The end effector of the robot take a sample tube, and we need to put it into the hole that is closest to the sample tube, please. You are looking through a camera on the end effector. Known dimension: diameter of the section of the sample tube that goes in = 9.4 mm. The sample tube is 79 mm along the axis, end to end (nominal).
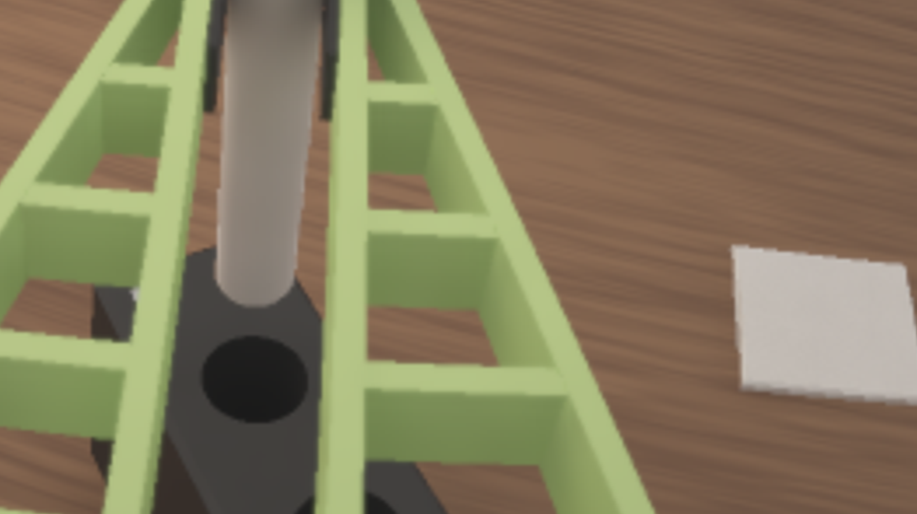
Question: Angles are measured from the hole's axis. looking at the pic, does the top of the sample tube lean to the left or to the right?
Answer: left

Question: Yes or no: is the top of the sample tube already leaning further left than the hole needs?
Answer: yes

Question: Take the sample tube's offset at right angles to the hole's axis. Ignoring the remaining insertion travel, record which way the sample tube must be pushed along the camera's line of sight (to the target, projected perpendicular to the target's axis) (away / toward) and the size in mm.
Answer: Toward, 7.3 mm

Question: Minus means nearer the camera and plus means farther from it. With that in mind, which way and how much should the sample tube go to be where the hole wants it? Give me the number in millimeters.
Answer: -7.3 mm

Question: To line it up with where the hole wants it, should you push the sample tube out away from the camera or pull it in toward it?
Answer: Pull in

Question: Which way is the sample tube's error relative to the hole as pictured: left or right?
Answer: Left

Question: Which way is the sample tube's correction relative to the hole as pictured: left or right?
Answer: Right
